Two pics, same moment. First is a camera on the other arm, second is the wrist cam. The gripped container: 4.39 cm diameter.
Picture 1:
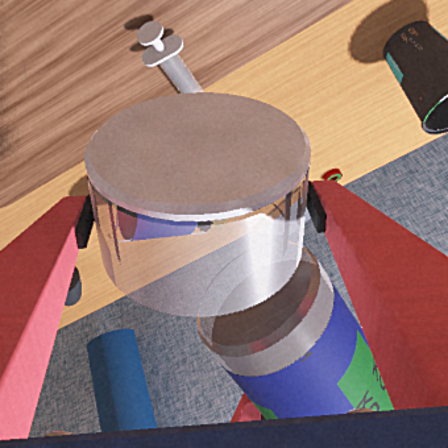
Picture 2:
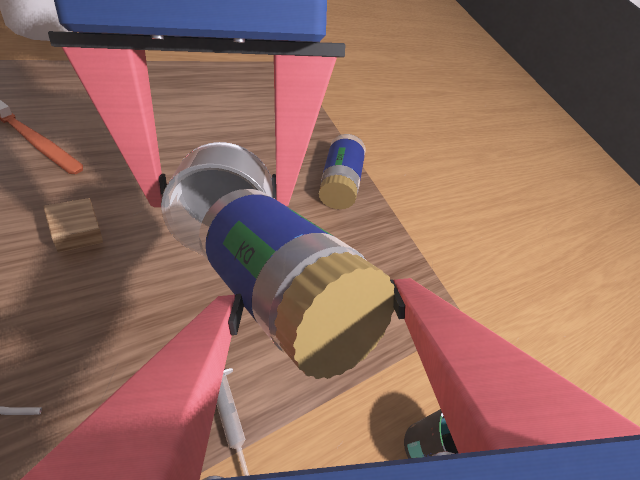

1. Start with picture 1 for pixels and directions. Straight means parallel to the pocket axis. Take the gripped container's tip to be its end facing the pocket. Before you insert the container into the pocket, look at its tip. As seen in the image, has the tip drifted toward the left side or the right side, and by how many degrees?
The left side, 30 degrees
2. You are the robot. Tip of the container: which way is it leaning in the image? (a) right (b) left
b
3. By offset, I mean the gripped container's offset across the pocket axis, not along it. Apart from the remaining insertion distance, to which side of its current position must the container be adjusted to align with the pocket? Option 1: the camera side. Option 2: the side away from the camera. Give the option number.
2
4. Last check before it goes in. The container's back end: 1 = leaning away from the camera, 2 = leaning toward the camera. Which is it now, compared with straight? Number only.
2
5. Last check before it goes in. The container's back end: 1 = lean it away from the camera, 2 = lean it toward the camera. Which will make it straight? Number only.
1
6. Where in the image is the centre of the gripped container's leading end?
(253, 289)
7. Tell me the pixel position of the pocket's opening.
(201, 236)
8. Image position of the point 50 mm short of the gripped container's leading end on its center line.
(323, 385)
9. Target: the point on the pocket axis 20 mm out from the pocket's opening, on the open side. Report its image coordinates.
(203, 284)
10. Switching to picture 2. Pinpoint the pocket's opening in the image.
(217, 215)
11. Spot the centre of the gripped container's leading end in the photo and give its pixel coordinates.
(242, 230)
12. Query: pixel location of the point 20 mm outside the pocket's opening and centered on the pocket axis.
(211, 234)
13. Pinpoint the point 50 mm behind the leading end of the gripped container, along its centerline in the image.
(293, 275)
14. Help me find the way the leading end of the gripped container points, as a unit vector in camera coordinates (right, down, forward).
[-0.56, -0.38, 0.74]
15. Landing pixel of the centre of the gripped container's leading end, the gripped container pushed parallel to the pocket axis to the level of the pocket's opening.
(245, 210)
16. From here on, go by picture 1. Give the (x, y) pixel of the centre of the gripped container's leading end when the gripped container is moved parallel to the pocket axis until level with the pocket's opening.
(254, 239)
